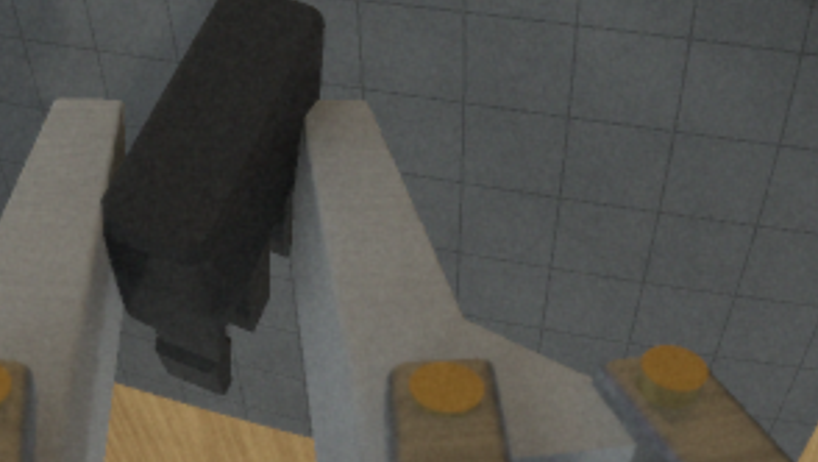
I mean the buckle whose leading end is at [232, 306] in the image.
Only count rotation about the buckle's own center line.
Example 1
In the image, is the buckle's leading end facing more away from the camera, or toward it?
away
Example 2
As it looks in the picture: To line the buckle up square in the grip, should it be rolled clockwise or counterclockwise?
counterclockwise
